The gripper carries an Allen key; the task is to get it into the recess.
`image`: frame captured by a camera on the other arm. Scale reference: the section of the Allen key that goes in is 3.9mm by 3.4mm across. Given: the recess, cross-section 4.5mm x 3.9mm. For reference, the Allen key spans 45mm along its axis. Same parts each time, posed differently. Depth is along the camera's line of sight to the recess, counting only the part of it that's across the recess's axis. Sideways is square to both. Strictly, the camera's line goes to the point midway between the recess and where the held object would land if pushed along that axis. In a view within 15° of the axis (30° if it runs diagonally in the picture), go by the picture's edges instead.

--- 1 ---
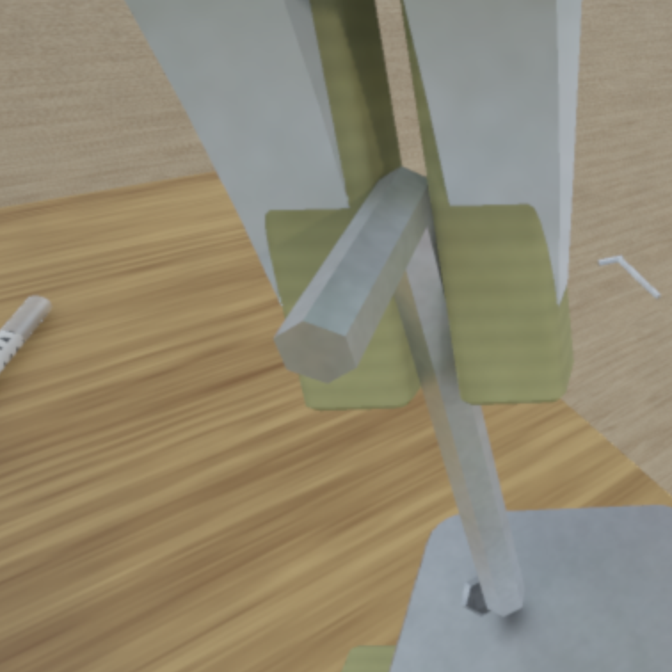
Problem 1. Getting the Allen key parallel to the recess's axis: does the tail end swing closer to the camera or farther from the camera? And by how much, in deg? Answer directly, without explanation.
0°
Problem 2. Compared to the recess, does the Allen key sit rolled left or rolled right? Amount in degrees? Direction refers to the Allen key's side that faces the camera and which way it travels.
0°
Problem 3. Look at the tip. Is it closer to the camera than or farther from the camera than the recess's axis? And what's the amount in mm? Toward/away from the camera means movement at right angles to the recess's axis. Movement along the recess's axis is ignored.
closer, 3 mm
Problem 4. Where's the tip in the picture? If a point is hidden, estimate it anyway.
(506, 600)
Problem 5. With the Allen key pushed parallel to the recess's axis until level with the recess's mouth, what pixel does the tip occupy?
(509, 609)
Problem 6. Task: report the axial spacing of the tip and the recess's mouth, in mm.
2 mm

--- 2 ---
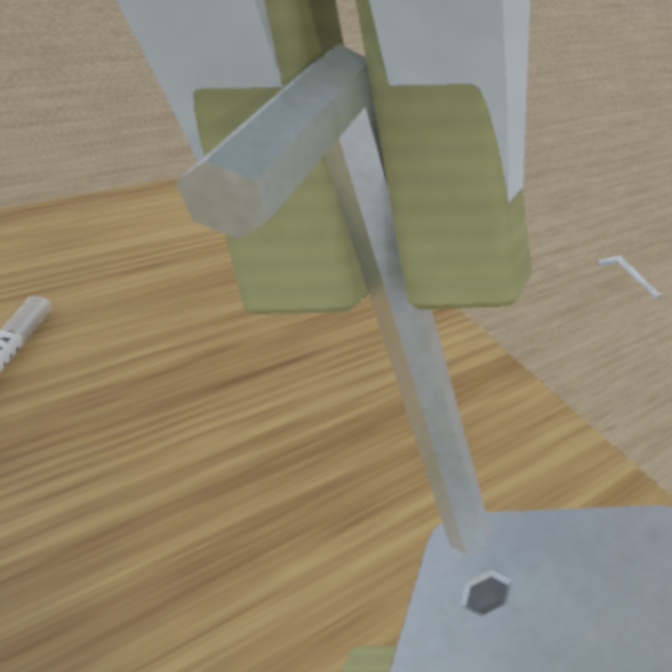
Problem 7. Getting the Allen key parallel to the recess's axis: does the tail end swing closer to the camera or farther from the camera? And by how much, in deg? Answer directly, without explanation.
0°
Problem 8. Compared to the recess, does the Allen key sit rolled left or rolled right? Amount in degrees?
0°
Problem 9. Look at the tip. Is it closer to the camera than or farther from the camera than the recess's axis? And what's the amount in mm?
0 mm
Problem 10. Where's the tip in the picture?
(470, 538)
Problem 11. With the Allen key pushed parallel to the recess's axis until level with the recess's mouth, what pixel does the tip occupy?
(486, 592)
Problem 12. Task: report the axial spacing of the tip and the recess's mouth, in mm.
9 mm

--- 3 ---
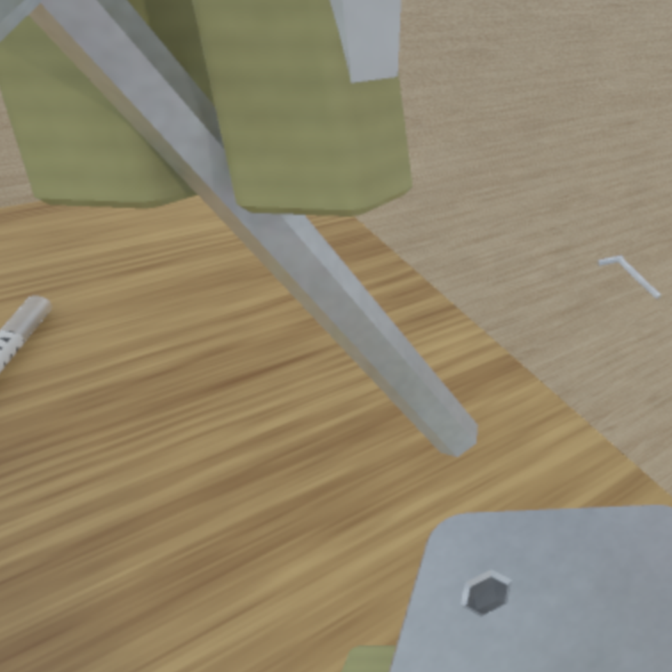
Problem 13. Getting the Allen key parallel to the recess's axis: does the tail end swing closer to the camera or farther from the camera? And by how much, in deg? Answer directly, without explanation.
farther, 6°
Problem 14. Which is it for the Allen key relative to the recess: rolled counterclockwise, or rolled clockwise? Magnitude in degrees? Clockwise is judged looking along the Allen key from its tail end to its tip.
counterclockwise, 3°
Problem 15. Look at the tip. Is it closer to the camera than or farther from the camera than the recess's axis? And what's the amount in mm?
farther, 2 mm
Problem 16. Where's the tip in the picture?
(460, 440)
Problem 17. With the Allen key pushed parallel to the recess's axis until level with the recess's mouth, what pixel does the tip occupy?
(497, 575)
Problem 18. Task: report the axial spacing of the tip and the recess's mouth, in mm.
20 mm
